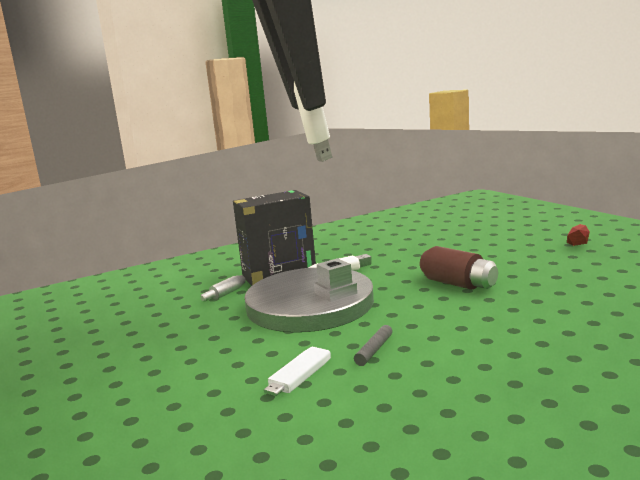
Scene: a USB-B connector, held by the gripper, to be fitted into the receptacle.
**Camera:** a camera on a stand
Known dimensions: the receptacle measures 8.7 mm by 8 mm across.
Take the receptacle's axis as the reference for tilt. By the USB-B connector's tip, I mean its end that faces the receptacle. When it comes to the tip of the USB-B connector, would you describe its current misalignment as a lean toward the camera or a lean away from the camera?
Away
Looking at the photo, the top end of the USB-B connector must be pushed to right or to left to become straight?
right
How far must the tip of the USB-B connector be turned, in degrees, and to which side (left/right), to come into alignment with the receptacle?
9 degrees, left
